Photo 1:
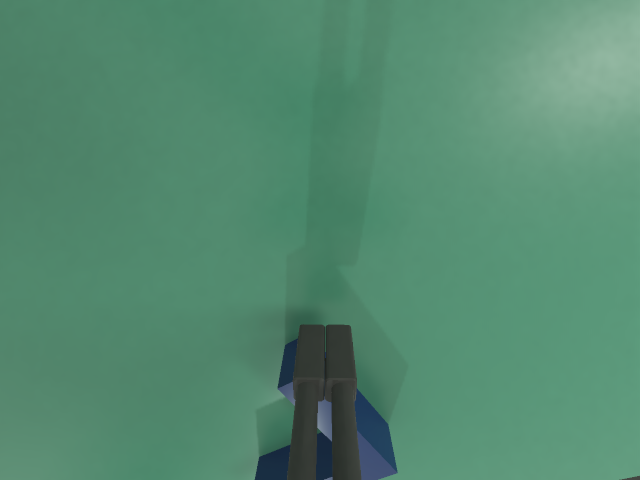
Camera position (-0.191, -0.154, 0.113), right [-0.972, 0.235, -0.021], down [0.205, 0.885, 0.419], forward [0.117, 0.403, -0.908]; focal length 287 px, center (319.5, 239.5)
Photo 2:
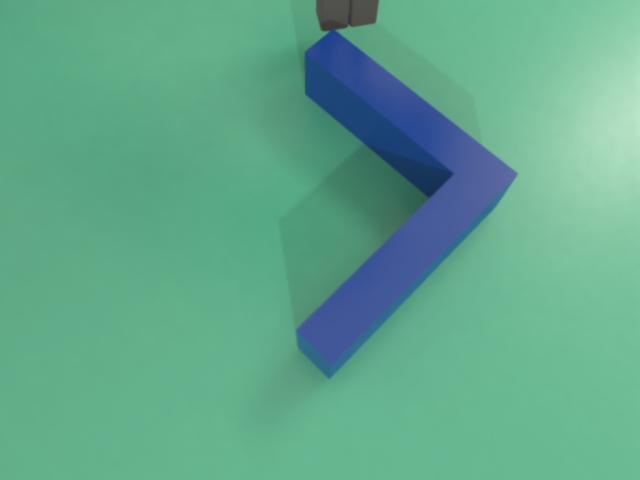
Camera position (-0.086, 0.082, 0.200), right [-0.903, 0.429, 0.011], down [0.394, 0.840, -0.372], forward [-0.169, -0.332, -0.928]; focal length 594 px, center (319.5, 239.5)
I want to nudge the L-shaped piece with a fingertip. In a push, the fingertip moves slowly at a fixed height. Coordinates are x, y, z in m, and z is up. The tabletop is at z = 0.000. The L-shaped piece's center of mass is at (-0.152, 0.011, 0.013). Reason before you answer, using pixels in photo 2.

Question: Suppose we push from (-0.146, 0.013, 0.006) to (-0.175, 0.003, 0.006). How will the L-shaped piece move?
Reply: Center of mass: (397, 194)
Path: (382, 215) to (438, 161)
The line of the push goes through the center of mass.
That leaves almost no lever to turn it.
Answer: It slides along with almost no turn.
